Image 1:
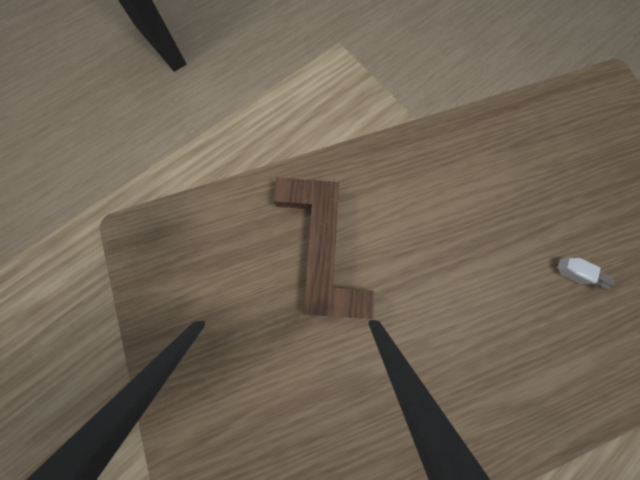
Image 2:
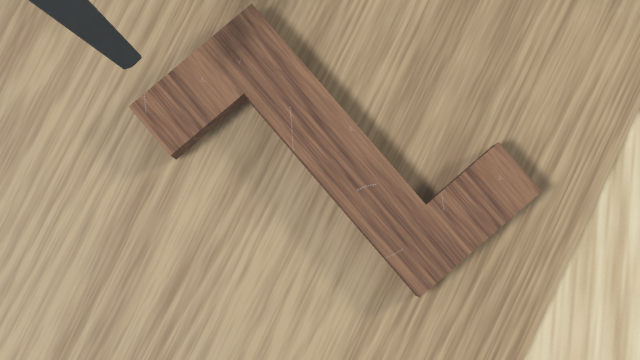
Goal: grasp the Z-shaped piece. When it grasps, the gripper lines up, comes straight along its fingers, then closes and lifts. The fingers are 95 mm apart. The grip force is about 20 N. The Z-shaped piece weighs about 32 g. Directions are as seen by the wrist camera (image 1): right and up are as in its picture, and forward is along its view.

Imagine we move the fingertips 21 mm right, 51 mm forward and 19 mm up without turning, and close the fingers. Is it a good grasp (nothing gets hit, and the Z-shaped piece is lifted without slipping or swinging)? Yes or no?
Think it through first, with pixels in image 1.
Open fingertips: (261, 276) and (382, 277)
Their height above the table: 16 mm
Way in: clear.
Between the pads: nothing. They close 1 mm short of it.
Answer: No
